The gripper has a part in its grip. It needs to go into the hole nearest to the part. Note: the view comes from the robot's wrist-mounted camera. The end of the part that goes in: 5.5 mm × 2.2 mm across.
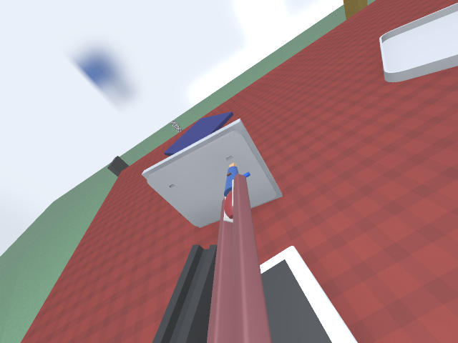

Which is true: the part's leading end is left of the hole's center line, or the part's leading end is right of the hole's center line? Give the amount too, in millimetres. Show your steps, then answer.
Leading end at (232, 164), hole at (229, 158)
Gap along the axis ≈ 4.2 mm
Pushed straight in, it lands at (232, 161)
Its miss has a component of 2.8 px right
Scale that way ≈ 1.34 px/mm
Offset = 2.8 / 1.34 = 2.1 mm
=> 2.1 mm right

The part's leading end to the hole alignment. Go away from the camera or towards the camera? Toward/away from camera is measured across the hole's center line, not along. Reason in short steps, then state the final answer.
Leading end at (232, 164), hole at (229, 158)
Gap along the axis ≈ 4.2 mm
Pushed straight in, it lands at (232, 161)
Its miss has a component of 3.3 px away from the camera
Scale that way ≈ 1.12 px/mm
Offset = 3.3 / 1.12 = 2.9 mm
=> towards

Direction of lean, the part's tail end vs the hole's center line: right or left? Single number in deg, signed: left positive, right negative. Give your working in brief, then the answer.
Leading end at (232, 164)
10 mm back along its center line: (232, 173)
If it were straight, that would be at (232, 172)
The difference has a component of 0.2 px right
At about 1.44 px/mm, that's 0.2 / 1.44 = 0.1 mm
Its tail end leans asin(0.1 / 10) = 1° that way, so its leading end points left
=> -1
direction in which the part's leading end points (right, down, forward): [-0.02, -0.64, 0.77]
